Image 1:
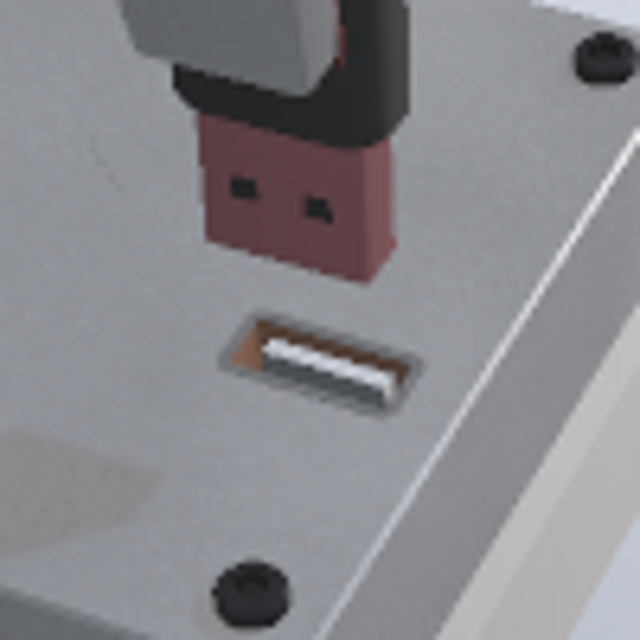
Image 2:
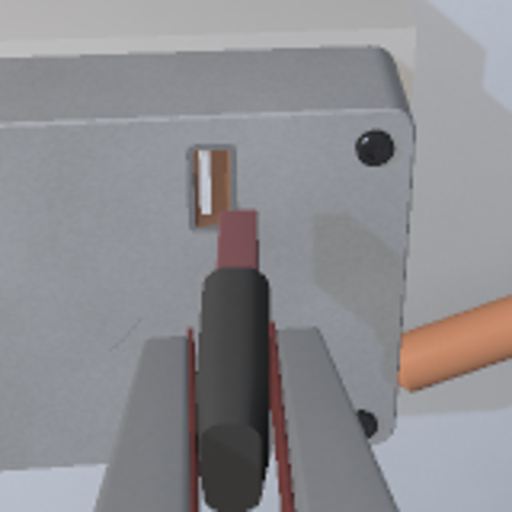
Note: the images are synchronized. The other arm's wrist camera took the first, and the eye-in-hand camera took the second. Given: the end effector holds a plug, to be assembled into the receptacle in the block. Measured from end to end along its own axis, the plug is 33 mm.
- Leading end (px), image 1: (300, 246)
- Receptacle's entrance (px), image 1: (320, 363)
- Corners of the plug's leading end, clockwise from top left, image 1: (235, 205), (397, 249), (368, 289), (204, 244)
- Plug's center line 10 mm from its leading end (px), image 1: (293, 126)
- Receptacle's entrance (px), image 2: (212, 188)
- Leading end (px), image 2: (240, 249)
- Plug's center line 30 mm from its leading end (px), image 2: (232, 443)
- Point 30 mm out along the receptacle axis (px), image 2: (220, 351)
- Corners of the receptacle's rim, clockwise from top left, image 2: (193, 150), (229, 149), (230, 225), (195, 226)
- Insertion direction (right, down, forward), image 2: [-0.11, -0.46, 0.88]
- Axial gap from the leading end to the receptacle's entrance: 14 mm
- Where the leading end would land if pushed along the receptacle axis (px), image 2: (234, 180)
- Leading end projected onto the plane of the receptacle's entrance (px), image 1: (317, 396)

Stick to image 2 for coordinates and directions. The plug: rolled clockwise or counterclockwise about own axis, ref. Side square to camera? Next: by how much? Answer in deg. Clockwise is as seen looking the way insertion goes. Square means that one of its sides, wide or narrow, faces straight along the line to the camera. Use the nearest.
Counterclockwise, 3°

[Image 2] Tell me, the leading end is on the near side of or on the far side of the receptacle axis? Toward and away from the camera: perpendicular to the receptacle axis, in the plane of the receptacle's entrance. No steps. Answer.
Near side

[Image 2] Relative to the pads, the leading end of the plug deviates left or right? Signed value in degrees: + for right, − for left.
+4
